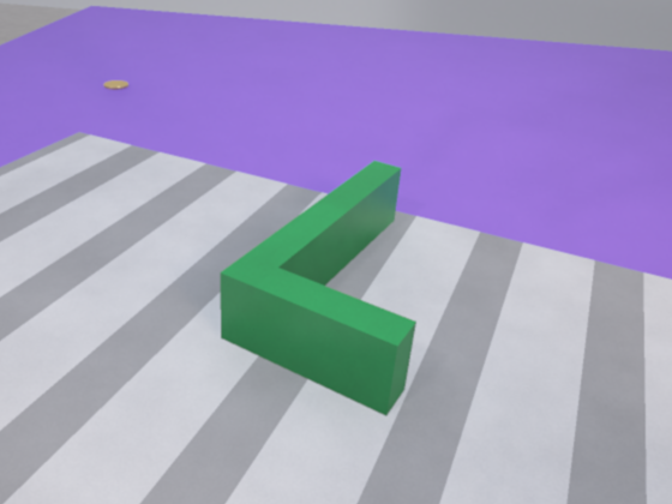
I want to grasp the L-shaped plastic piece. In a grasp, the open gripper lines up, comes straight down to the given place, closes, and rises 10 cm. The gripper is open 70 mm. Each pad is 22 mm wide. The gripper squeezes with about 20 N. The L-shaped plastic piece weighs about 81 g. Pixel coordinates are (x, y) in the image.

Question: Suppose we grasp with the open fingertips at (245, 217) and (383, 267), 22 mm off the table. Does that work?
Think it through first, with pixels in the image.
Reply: Way in: clear.
The fingers overlap it by 10 mm from their tips.
Width at the pads: 15 mm
Once gripped, the pads press on it head-on.
Weight: about 81 g
Center of mass: (324, 266), 12 mm horizontally from the middle of where it's gripped
The pads can hold that.
Answer: Yes.
